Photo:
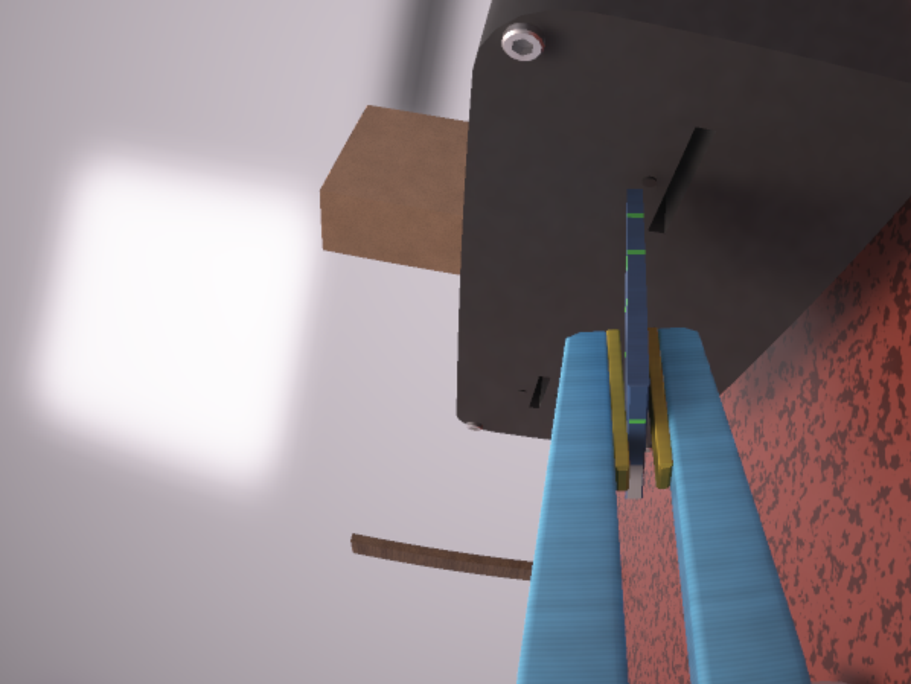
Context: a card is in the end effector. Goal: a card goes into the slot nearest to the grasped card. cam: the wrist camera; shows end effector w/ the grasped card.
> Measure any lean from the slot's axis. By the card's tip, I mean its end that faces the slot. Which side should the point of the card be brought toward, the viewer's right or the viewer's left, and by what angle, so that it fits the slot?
The viewer's right, 3°
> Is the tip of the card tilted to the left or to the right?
The tip is tilted to the left.
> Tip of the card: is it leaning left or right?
Left.
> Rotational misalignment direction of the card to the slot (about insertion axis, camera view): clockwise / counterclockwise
counterclockwise
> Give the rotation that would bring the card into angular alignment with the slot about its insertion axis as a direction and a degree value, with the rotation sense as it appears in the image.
clockwise 12 deg
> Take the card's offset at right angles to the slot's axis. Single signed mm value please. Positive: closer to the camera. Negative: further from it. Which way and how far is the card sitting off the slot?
-7.7
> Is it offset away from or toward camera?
Away
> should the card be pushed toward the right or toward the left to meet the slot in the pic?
toward the right
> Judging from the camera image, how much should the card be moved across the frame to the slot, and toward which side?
6.1 mm toward the right
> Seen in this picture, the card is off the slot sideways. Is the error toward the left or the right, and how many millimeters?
Toward the left, 6.1 mm
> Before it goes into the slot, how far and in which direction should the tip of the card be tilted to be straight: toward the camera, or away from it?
17° toward the camera
